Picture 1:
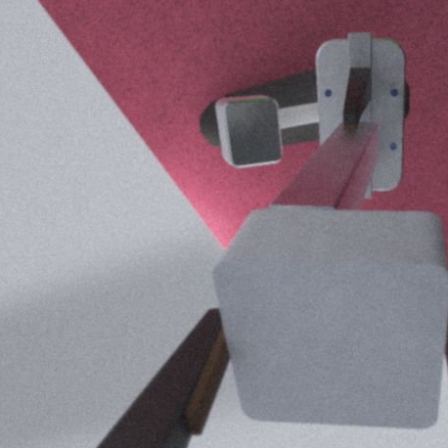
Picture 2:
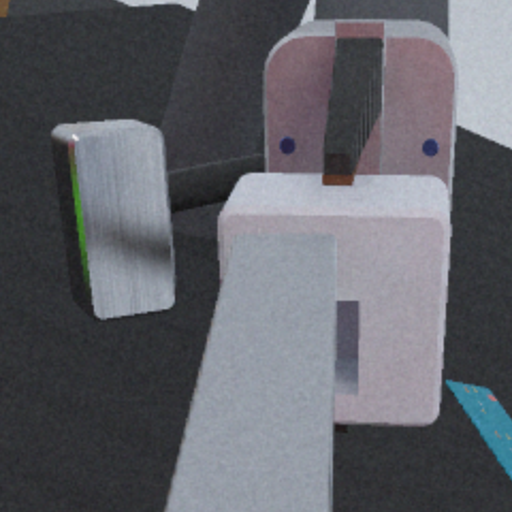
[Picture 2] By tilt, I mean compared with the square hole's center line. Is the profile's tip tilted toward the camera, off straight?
Yes.
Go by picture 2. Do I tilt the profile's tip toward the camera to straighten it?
No.
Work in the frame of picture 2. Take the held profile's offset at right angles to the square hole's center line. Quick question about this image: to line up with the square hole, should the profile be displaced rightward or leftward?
It should be displaced rightward.
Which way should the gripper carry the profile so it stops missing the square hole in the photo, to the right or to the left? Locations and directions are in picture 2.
It should carry it to the right.
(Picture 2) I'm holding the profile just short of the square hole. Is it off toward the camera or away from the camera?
It's off toward the camera.
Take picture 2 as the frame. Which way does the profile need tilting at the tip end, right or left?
Right
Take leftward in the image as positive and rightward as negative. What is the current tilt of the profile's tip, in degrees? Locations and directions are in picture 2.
4°
